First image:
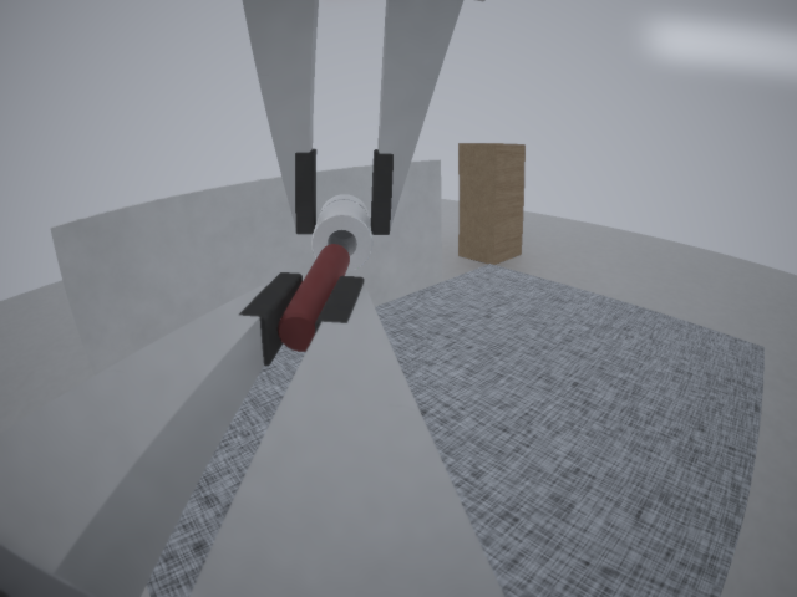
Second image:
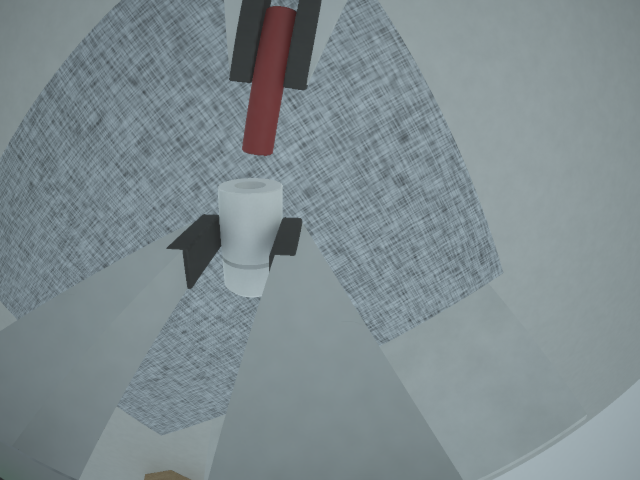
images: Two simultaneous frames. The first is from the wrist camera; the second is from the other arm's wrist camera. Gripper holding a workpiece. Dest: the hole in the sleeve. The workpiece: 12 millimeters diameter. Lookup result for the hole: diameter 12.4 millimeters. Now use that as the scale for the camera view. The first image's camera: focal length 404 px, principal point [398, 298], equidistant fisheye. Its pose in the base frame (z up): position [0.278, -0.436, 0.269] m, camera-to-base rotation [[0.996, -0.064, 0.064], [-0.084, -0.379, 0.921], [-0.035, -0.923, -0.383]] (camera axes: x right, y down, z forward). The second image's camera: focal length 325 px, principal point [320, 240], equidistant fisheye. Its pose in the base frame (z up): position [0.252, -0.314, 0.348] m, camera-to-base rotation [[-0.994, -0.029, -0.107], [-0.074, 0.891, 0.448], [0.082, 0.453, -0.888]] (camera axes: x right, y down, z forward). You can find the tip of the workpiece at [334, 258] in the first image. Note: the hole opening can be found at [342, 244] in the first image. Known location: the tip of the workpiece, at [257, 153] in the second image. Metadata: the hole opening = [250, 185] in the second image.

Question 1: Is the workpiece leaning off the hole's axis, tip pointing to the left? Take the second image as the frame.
yes

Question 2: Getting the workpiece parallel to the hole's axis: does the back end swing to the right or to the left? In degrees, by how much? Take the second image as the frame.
8 degrees left

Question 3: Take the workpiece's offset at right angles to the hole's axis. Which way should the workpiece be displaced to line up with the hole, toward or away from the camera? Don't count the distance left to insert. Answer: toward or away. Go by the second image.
toward

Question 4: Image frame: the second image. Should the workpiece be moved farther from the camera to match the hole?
No
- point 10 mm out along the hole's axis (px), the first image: [341, 252]
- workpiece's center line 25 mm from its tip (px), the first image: [321, 285]
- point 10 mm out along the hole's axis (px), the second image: [250, 159]
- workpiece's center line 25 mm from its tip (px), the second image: [267, 88]
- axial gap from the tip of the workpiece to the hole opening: 12 mm
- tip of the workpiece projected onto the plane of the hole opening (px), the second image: [257, 184]
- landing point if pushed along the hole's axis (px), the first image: [336, 247]

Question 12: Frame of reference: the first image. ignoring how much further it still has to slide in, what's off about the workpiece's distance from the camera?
it's too far

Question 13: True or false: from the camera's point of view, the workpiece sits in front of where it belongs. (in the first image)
False

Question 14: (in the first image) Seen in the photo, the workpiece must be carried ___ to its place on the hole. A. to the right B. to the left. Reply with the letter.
A
